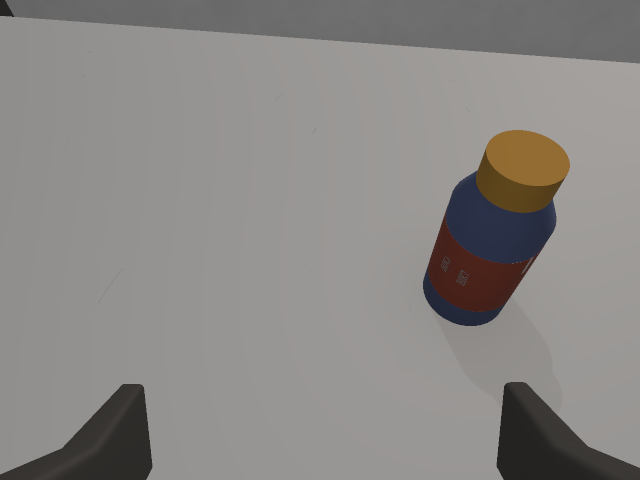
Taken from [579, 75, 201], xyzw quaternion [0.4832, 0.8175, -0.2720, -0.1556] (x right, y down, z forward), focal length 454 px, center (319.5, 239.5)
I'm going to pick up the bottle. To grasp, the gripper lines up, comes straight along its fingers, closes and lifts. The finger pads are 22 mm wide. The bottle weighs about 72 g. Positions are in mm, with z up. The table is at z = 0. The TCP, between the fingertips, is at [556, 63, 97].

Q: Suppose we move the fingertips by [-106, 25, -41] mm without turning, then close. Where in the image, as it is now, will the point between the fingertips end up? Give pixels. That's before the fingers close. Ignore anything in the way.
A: [507, 242]

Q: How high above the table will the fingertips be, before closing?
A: 55 mm

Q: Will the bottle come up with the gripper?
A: Yes
